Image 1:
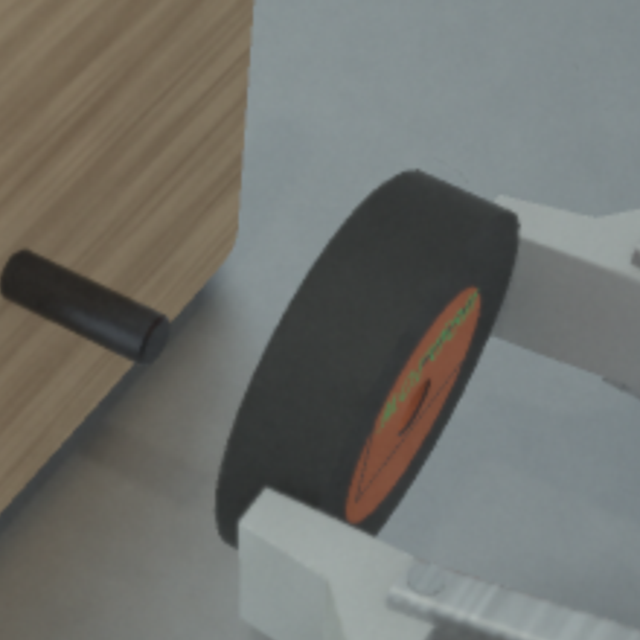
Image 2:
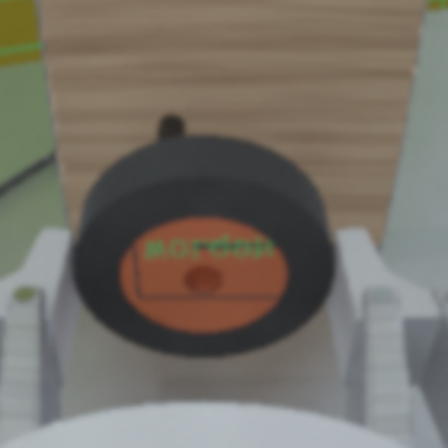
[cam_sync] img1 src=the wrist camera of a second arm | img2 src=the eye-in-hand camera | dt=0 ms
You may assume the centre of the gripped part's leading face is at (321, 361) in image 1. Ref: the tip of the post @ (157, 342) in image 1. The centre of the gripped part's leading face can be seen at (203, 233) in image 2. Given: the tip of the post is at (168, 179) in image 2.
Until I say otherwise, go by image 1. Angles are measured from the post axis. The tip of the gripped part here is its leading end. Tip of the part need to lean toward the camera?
No
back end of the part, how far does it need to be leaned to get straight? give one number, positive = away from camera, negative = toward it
-2°
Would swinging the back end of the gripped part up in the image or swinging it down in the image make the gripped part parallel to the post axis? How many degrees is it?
Up, 1°
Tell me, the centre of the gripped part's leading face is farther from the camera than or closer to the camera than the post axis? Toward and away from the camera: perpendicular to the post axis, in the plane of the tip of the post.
Farther
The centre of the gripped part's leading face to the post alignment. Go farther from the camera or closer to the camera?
Closer
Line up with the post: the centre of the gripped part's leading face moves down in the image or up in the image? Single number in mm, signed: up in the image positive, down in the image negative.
-7.3
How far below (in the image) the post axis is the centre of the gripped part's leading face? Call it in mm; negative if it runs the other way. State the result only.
-7.3
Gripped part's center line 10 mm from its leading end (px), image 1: (385, 393)
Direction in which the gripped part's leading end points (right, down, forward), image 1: [-0.81, -0.48, 0.34]
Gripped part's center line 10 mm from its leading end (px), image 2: (203, 265)
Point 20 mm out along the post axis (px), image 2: (164, 231)
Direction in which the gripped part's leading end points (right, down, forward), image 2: [0.01, -0.61, 0.79]
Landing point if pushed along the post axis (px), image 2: (203, 177)
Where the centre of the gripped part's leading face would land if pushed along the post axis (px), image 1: (191, 300)
